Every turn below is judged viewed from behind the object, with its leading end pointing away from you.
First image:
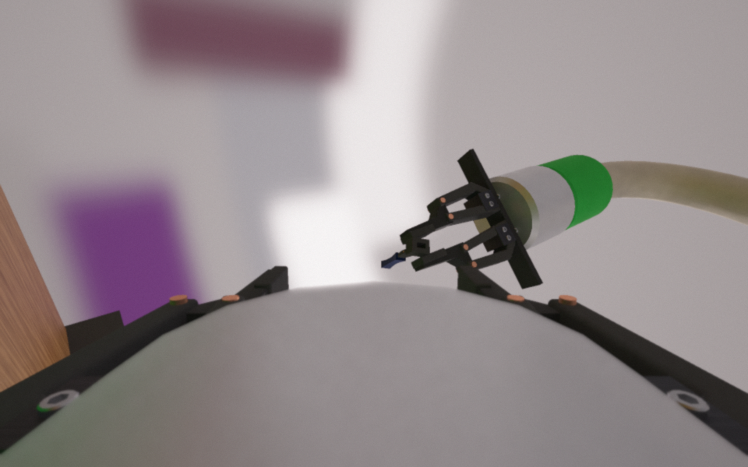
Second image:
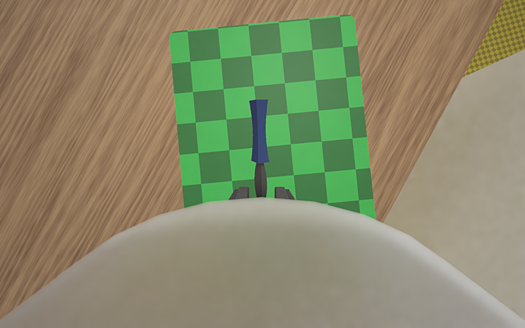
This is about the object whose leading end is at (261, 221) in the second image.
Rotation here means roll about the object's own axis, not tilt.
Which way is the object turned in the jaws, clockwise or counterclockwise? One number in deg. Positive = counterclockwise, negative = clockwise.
26
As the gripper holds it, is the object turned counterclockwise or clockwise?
Counterclockwise
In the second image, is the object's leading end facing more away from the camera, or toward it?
Away
